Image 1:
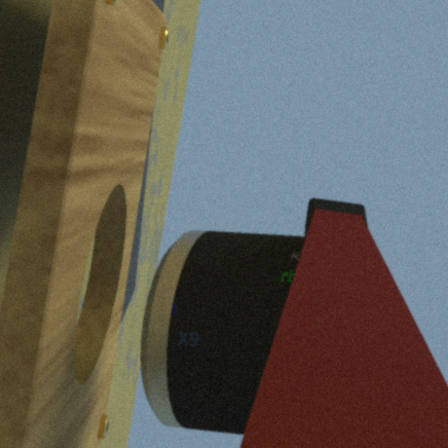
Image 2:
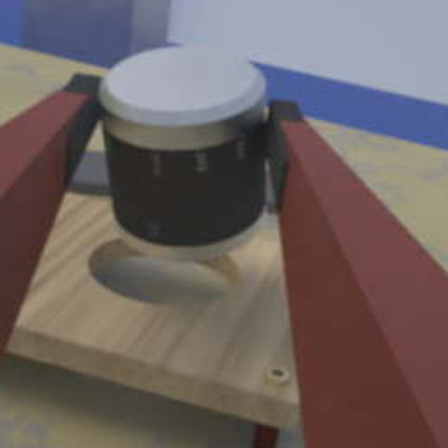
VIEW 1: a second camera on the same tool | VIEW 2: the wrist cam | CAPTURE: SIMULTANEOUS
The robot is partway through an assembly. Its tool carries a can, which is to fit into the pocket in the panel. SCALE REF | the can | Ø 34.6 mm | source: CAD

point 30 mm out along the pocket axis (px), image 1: (260, 300)
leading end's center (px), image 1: (174, 323)
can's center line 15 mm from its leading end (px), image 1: (252, 330)

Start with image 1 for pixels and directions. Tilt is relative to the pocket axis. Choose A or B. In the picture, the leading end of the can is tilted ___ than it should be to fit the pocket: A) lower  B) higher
A

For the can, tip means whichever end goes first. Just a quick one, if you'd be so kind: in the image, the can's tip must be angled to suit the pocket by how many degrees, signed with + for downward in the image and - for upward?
-2°
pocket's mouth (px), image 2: (165, 266)

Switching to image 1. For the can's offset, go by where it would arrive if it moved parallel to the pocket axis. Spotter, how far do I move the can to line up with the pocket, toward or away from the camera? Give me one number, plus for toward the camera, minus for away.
-1.3 mm
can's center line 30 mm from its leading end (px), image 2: (183, 103)
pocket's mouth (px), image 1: (103, 281)
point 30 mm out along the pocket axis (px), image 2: (179, 149)
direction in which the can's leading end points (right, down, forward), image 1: [-0.98, -0.02, 0.19]
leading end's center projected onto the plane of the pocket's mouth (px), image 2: (183, 276)
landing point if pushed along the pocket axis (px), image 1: (95, 314)

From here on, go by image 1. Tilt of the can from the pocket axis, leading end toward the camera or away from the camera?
away

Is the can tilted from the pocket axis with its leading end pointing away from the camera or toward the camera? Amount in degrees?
away, 16 degrees
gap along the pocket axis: 14.7 mm
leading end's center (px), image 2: (191, 219)

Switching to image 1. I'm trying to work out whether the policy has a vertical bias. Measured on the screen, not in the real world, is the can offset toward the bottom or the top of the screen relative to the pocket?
Bottom

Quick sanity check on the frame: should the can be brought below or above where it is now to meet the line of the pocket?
Above
